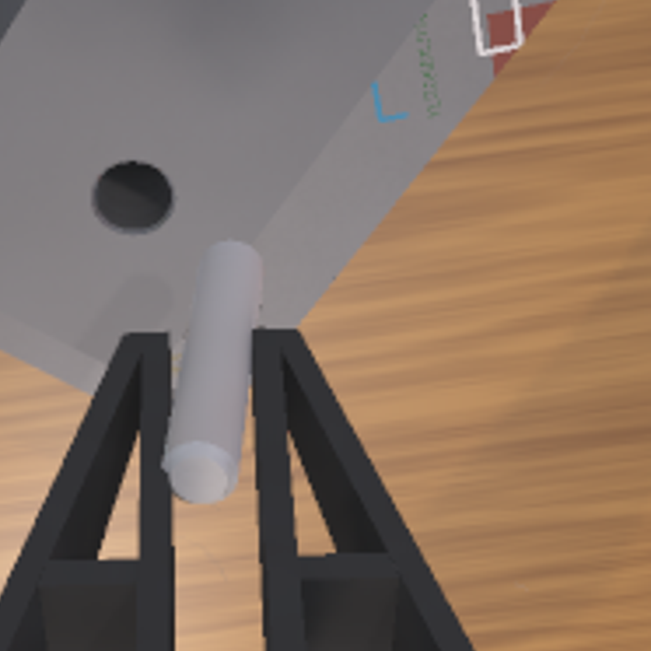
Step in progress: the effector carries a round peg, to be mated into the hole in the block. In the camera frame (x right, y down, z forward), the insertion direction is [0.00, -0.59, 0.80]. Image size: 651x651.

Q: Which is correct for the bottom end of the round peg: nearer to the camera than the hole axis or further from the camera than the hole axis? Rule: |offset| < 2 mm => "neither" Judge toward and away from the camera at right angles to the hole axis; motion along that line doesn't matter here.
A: Nearer
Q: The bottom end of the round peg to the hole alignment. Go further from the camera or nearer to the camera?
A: Further
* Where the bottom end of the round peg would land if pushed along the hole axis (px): [226, 165]
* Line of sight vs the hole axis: 29°
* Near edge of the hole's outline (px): [132, 163]
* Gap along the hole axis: 15.9 mm
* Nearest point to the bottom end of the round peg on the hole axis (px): [129, 299]
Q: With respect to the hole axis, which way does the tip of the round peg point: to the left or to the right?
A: Right
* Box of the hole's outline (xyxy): [94, 163, 171, 231]
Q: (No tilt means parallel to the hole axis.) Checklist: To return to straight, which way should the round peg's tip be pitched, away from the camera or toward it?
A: The tip should be pitched 2° toward the camera.
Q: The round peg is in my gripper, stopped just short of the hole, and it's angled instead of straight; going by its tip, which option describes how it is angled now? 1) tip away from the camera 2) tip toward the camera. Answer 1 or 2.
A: 1
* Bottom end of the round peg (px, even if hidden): [232, 265]
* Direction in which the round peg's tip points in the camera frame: [0.10, -0.56, 0.82]
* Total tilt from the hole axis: 6°
